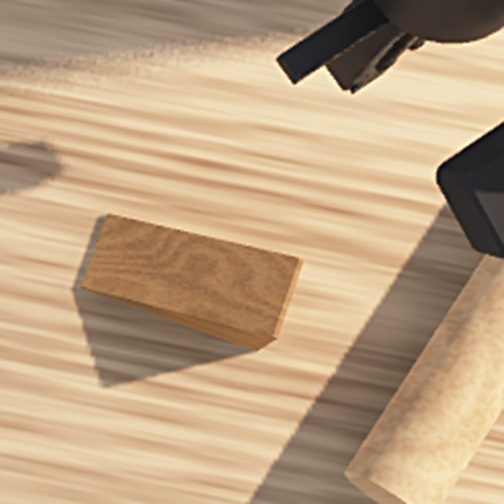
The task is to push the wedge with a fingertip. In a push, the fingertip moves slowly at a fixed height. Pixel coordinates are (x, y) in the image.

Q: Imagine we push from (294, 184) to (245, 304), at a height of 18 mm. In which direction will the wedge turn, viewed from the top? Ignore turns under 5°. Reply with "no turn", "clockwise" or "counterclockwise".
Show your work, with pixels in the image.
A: In the image, it goes mostly down.
The center of mass is at (212, 286).
The push's line passes right of the center of mass.
Pushing down, right of the center of mass, turns it clockwise.
Answer: clockwise
